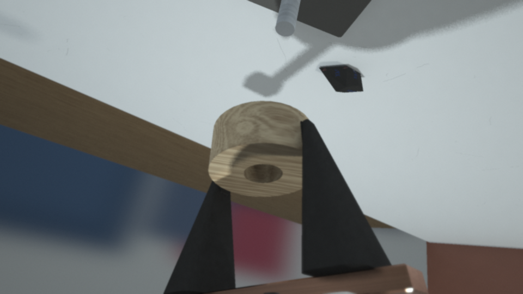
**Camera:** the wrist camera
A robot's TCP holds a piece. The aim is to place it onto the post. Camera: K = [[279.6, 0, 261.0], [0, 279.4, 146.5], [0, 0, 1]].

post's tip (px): (284, 29)
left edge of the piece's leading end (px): (213, 131)
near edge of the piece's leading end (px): (268, 100)
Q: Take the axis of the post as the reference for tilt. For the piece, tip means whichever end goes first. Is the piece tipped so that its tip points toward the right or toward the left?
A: Its tip points toward the left.
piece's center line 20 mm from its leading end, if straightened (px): (254, 173)
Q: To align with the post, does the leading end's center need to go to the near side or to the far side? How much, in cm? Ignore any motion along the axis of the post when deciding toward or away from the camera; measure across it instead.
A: far side, 0.03 cm
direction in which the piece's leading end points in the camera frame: [0.00, -0.82, 0.57]
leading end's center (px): (262, 134)
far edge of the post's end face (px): (283, 36)
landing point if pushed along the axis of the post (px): (285, 28)
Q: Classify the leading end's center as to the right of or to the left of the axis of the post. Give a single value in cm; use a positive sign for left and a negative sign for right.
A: -0.04
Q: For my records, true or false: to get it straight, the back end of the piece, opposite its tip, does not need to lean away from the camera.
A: False
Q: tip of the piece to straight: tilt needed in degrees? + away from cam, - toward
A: -13°
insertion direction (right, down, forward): [0.19, -0.91, 0.37]
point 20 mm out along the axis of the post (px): (279, 55)
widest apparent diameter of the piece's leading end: 99 px
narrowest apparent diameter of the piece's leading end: 60 px
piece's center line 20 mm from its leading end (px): (263, 170)
